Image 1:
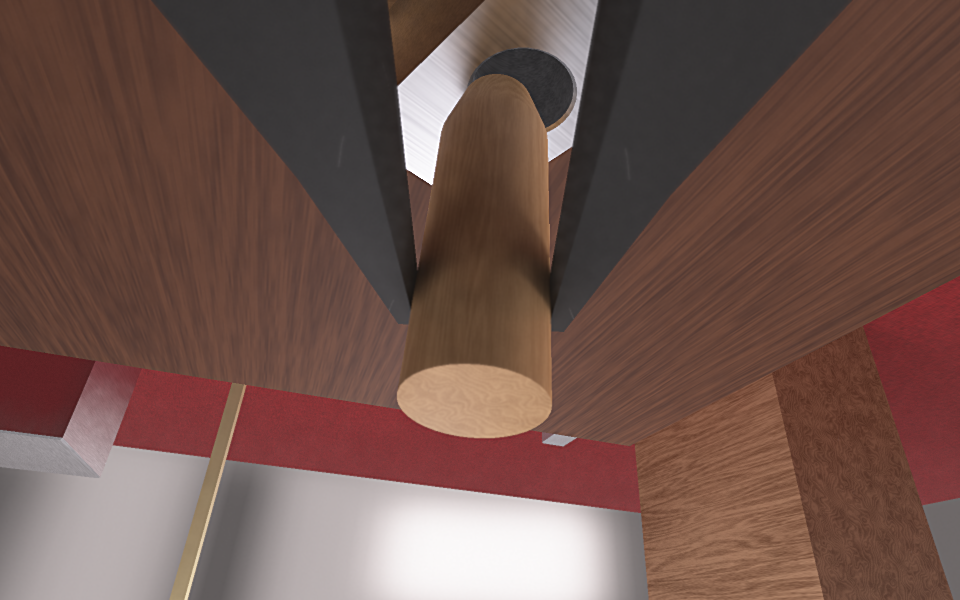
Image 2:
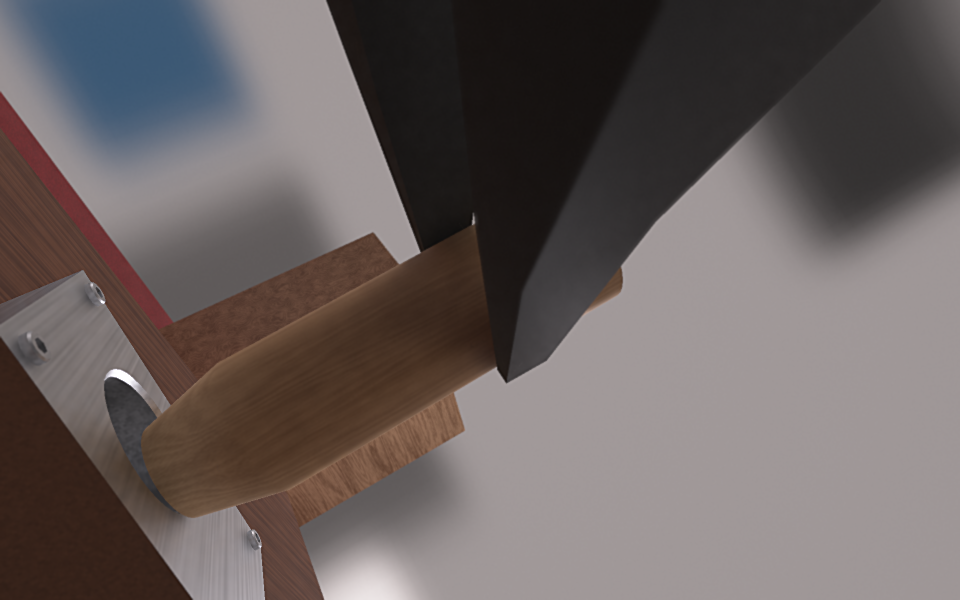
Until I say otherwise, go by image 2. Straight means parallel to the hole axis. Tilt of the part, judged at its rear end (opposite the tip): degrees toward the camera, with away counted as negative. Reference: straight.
6.3°
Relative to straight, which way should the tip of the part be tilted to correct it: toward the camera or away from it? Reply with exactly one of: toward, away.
toward
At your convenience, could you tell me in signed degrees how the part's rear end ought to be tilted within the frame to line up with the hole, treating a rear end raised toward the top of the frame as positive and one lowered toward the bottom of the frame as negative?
-2.3°
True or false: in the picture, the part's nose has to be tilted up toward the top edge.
True
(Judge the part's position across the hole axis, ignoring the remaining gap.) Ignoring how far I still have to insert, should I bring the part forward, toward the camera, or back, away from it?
I should bring it back.
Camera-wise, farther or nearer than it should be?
Nearer
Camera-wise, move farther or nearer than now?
Farther
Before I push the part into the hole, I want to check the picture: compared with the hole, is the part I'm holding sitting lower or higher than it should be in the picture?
lower
